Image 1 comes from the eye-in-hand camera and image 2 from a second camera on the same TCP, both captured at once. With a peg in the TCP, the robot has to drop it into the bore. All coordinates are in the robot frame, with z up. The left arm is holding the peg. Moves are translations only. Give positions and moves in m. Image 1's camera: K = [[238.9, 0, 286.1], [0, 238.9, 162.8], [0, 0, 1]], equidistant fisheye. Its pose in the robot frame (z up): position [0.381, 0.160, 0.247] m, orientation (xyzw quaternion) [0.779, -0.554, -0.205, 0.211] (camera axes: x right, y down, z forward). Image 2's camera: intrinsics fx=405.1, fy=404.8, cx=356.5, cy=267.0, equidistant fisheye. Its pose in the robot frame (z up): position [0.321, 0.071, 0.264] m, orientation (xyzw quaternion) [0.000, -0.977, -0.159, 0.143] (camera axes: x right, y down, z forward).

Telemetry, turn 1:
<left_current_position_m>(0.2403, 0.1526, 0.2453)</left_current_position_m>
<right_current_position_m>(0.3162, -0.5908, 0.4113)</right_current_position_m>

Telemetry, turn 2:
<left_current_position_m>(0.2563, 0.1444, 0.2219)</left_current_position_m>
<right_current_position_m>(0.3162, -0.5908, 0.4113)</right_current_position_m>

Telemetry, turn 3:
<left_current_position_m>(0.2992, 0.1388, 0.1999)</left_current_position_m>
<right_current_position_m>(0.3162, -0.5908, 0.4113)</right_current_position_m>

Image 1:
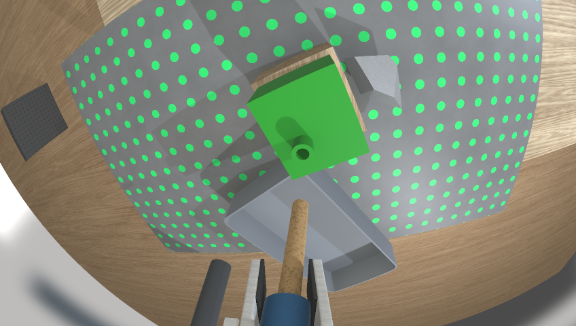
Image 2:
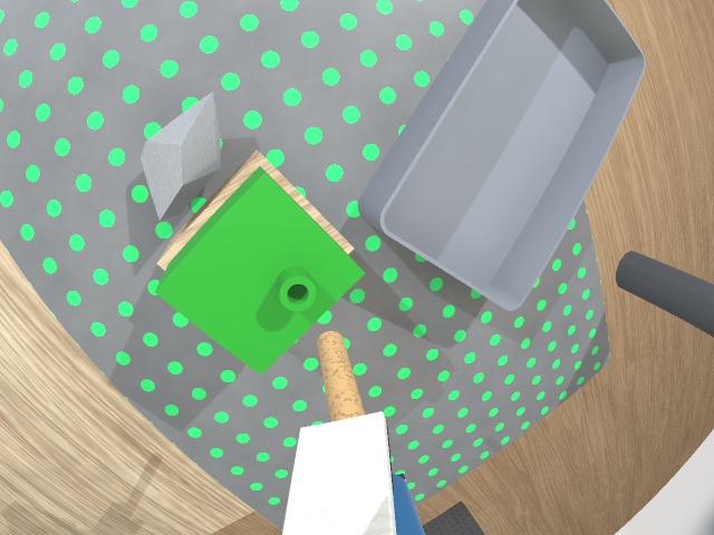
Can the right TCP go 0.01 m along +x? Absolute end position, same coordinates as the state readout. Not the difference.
(0.3262, -0.5908, 0.4113)
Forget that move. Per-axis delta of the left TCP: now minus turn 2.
(0.0429, -0.0056, -0.0220)
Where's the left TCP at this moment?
(0.2992, 0.1388, 0.1999)
